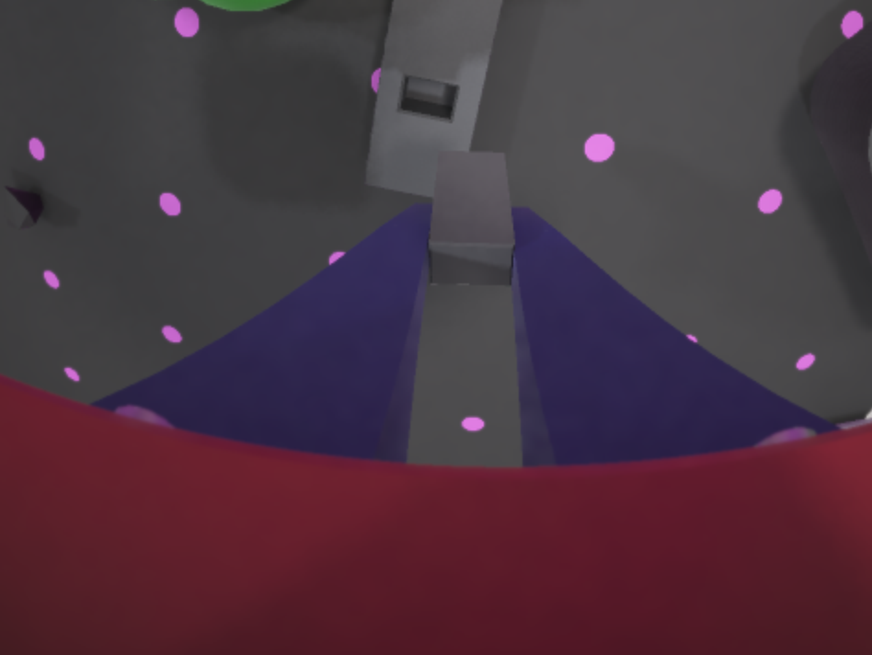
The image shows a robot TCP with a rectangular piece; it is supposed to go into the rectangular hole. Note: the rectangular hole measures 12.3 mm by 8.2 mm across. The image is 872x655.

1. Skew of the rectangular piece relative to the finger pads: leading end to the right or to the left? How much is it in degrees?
left, 1 degree

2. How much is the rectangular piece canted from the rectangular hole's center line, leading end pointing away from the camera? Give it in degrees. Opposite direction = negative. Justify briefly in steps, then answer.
If it were straight, the rectangular piece would be seen about 25° from end-on
It's seen about 28° from end-on
Its tail end leans 28 - 25 = 3° further from the camera, so its leading end points nearer to the camera
Answer: -3

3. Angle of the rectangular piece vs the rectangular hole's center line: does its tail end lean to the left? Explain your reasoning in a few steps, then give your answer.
Leading end at (470, 169)
20 mm back along its center line: (471, 234)
If it were straight, that would be at (466, 227)
The difference has a component of 5.8 px to the right
At about 6.91 px/mm, that's 5.8 / 6.91 = 0.8 mm
Its tail end leans asin(0.8 / 20) = 2° that way, so its leading end points to the left
Answer: no

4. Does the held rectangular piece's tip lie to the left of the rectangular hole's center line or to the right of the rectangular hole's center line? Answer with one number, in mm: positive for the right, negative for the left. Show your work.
Leading end at (470, 169), rectangular hole at (427, 99)
Gap along the axis ≈ 34.5 mm
Pushed straight in, it lands at (475, 106)
Its miss has a component of 48.3 px to the right
Scale that way ≈ 4.27 px/mm
Offset = 48.3 / 4.27 = 11.3 mm
Answer: +11.3

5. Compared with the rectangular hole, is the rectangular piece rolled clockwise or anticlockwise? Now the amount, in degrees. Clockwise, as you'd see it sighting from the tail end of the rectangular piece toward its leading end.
anticlockwise, 9 degrees

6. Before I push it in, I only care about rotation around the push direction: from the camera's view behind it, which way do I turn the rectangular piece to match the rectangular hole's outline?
Clockwise

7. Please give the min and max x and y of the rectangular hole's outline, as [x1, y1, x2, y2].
[399, 77, 456, 120]

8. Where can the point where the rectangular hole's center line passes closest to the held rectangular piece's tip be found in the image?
(407, 159)
